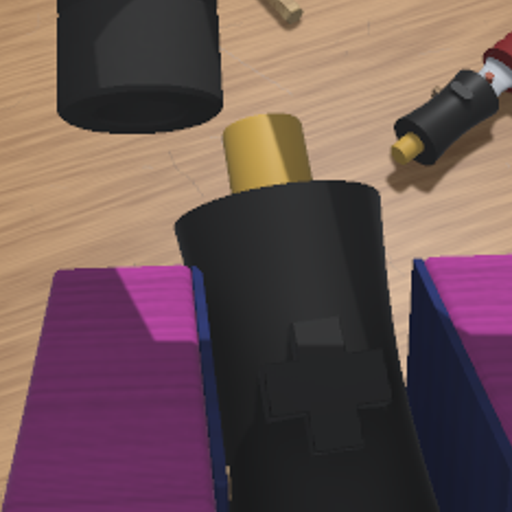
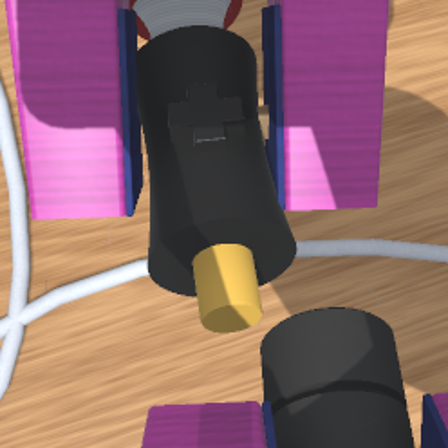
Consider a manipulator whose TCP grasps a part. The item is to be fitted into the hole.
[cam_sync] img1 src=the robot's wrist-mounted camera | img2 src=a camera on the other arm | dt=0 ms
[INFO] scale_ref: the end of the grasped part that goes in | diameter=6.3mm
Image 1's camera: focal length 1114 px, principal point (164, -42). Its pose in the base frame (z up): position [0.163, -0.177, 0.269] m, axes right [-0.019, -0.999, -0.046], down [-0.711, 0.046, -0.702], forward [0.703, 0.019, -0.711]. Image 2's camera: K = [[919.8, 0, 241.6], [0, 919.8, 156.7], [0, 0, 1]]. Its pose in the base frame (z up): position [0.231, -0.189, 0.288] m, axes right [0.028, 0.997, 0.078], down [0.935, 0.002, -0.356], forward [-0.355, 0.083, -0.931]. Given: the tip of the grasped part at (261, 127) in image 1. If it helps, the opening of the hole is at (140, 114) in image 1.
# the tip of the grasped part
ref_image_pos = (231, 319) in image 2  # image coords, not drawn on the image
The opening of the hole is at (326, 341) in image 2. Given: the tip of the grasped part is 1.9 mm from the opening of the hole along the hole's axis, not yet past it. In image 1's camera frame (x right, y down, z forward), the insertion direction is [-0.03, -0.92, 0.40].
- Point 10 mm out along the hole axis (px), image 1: (143, 242)
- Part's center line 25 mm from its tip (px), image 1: (324, 481)
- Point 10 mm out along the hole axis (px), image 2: (315, 259)
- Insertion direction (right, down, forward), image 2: [0.05, 0.74, -0.67]
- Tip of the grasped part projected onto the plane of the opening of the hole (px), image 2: (232, 335)
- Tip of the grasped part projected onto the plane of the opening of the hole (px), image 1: (259, 103)
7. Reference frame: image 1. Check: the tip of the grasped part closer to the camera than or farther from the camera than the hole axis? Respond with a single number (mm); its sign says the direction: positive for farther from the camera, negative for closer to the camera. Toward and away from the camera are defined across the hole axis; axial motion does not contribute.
-1
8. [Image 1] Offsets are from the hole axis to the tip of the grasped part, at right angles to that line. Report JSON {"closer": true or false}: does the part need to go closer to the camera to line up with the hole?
{"closer": false}
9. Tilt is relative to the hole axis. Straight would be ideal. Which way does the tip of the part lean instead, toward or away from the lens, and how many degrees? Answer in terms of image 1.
Away from the lens, 4.4°
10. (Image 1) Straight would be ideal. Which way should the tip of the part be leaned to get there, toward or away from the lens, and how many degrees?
Toward the lens, 4.4°
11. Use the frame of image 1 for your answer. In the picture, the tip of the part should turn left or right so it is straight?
right
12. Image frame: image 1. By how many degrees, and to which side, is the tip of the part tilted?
5.7° to the left
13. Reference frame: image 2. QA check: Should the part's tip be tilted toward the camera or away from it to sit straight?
The tip should be tilted 5.2° toward the camera.
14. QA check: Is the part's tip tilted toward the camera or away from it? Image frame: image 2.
The tip is tilted 5.2° away from the camera.
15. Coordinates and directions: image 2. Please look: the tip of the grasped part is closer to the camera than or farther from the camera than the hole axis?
Closer
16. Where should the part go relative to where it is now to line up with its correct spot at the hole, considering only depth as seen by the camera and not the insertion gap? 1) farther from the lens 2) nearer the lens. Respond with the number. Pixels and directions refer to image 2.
1
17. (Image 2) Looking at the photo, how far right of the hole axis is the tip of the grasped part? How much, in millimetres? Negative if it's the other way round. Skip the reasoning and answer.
-9
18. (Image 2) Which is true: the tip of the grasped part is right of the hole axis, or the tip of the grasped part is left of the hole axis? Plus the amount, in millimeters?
Left, 9 mm
